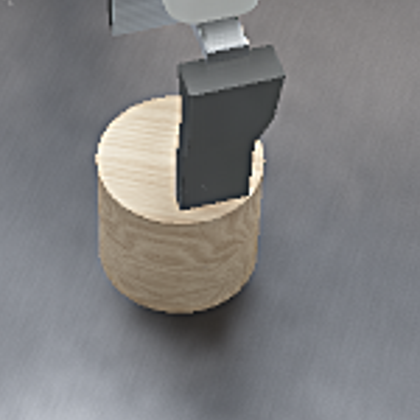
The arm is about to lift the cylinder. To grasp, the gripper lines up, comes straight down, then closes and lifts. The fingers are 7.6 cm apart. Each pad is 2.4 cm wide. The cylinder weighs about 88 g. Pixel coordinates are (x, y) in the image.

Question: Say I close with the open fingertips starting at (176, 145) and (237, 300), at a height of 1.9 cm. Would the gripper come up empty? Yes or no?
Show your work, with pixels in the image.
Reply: Way in: clear.
The fingers overlap it by 3.4 cm from their tips.
Width at the pads: 5.9 cm
Once gripped, the pads press on it head-on.
Weight: about 88 g
Center of mass: (179, 204), 0.9 cm horizontally from the middle of where it's gripped
The pads can hold that.
Answer: No
